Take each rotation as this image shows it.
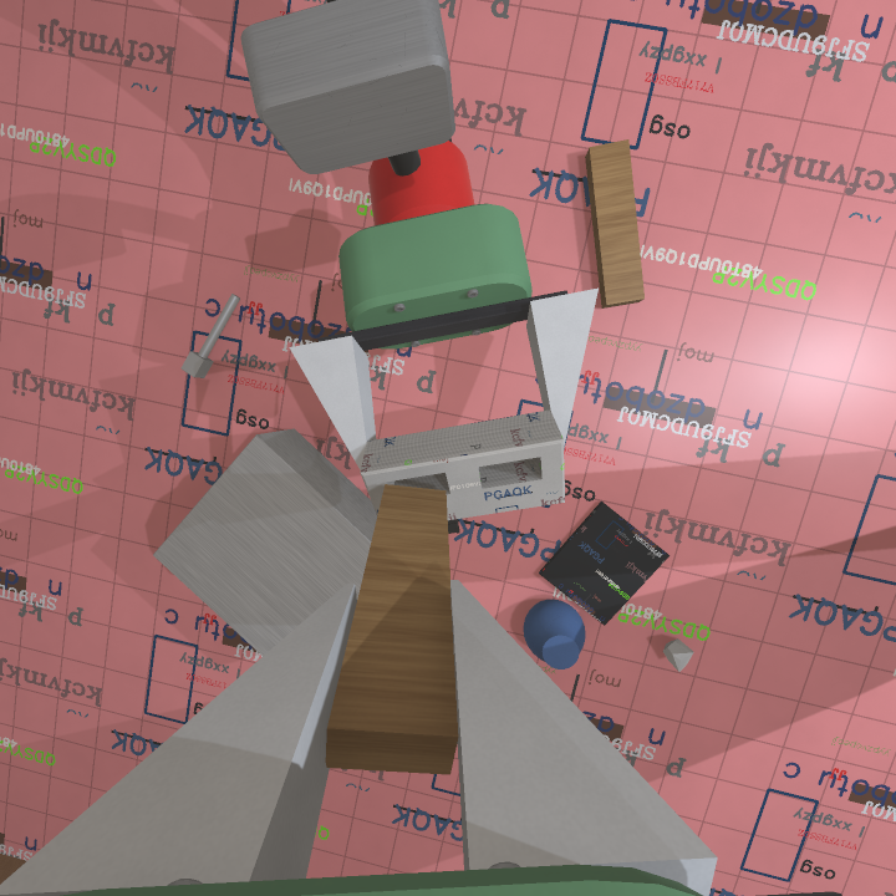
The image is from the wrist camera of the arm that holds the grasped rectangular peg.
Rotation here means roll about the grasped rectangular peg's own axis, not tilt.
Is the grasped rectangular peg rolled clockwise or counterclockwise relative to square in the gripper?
Clockwise
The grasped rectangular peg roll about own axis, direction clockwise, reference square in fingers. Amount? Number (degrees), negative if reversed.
8.7
